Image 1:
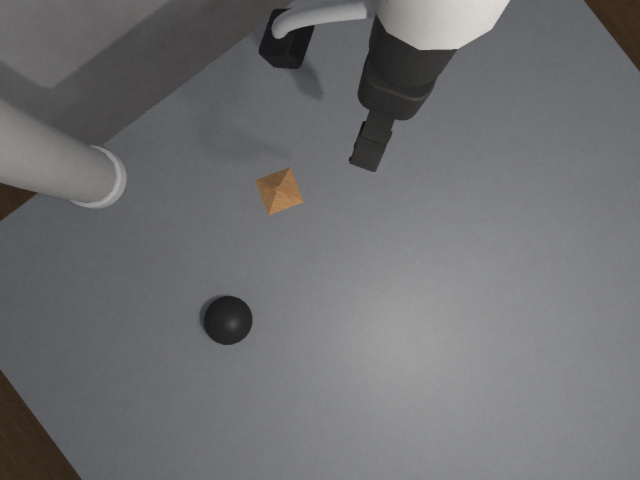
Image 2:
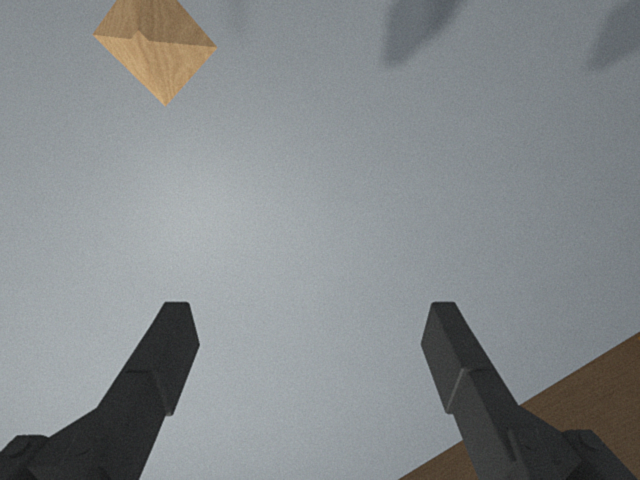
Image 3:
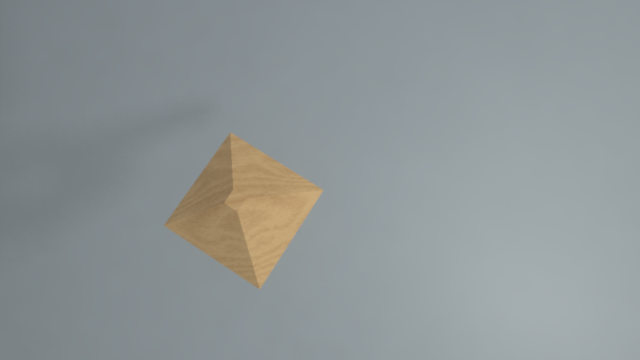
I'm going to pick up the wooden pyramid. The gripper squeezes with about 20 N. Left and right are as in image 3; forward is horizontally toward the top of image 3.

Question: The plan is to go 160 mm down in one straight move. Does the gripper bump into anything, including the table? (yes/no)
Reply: yes
